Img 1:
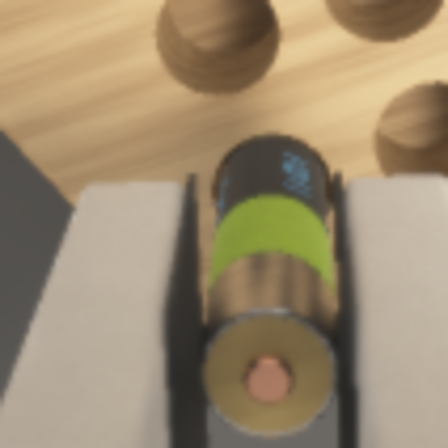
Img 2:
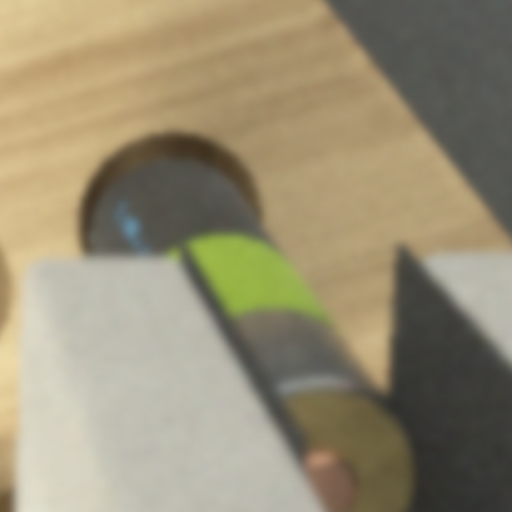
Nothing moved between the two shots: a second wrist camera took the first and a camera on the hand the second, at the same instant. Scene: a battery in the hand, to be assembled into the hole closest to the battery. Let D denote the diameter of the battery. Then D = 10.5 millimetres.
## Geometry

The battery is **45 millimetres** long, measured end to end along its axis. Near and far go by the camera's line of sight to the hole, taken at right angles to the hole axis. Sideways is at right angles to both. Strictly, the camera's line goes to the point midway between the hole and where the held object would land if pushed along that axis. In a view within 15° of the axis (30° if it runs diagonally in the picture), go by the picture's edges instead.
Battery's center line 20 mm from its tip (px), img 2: (225, 328)
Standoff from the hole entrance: 0.2 mm
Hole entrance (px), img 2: (169, 220)
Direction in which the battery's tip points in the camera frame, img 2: [-0.01, -0.29, 0.96]
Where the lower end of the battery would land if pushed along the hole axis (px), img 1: (272, 184)
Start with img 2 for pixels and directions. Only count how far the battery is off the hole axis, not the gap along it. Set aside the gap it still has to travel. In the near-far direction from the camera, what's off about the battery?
It's too far from the camera.
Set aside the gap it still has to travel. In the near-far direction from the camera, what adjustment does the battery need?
Move it nearer the camera.
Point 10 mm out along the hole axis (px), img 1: (272, 226)
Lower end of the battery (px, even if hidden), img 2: (168, 233)
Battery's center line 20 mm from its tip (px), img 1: (271, 257)
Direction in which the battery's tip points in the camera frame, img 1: [0.05, -0.28, 0.96]
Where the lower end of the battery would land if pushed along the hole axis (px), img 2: (168, 232)
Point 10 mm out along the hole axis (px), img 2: (195, 265)
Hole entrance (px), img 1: (272, 192)
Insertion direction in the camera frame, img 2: [-0.01, -0.29, 0.96]
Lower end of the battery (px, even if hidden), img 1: (272, 184)
